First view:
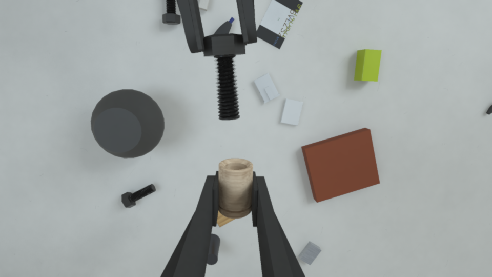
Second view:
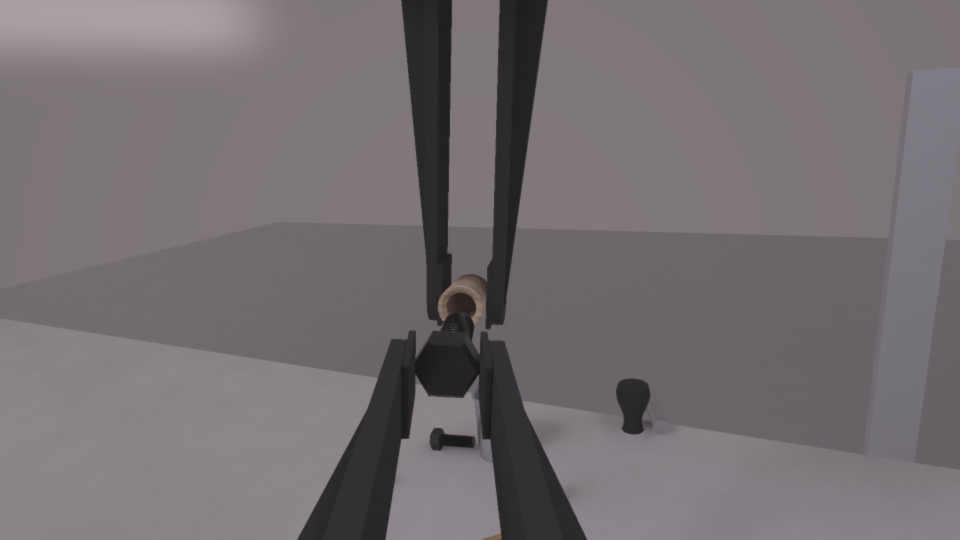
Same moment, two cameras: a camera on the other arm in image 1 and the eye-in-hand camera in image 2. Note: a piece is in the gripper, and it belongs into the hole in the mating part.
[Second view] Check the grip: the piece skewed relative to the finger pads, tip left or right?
right
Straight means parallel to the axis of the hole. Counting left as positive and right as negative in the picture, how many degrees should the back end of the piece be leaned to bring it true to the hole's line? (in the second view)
5°
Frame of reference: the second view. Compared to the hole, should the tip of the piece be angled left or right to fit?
Right.
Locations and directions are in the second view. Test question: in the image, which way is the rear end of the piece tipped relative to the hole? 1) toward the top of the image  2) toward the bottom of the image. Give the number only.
2
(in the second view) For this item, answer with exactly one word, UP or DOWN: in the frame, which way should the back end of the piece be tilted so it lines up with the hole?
UP
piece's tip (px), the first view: (229, 118)
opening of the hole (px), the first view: (235, 164)
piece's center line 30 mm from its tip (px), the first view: (224, 49)
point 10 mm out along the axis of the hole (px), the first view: (236, 143)
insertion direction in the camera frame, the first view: [-0.03, 0.96, 0.29]
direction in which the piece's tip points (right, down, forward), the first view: [0.06, 0.97, 0.23]
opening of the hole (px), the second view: (460, 308)
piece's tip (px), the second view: (459, 325)
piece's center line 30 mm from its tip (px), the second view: (448, 362)
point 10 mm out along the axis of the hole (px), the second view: (455, 315)
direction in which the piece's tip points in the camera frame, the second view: [0.06, -0.23, 0.97]
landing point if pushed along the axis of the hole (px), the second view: (470, 310)
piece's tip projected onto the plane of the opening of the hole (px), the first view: (228, 163)
